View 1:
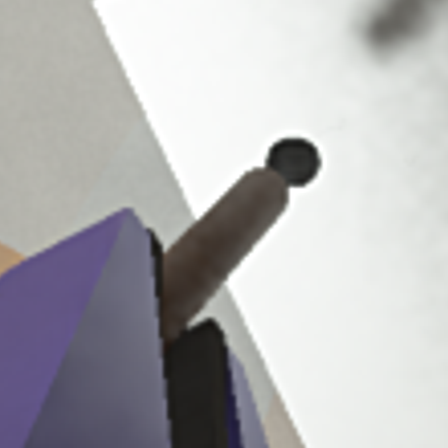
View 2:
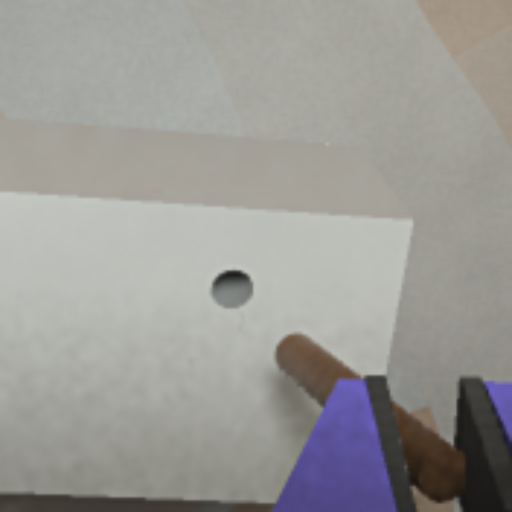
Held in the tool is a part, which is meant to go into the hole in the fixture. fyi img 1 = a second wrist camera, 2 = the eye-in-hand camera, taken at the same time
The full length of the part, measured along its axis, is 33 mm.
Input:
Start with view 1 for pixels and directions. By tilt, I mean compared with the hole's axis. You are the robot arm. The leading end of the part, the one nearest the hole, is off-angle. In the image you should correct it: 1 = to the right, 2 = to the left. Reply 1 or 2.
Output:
2
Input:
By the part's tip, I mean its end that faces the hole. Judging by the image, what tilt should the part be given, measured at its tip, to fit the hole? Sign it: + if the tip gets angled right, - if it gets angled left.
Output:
-13.6°
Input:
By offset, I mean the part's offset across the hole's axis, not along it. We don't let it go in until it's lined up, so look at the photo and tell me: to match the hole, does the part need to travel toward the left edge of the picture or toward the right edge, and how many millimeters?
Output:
Toward the right edge, 2 mm
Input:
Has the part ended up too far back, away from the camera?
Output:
No
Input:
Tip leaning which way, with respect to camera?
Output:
Away from the camera.
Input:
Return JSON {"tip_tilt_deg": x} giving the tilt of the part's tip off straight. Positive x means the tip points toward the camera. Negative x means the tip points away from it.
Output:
{"tip_tilt_deg": -4.5}
